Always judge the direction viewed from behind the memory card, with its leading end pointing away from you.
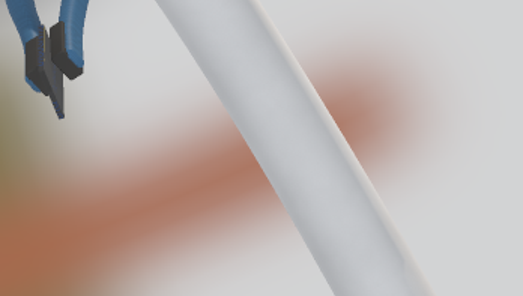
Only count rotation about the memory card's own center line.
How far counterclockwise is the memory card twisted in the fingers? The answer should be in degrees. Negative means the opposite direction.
+18
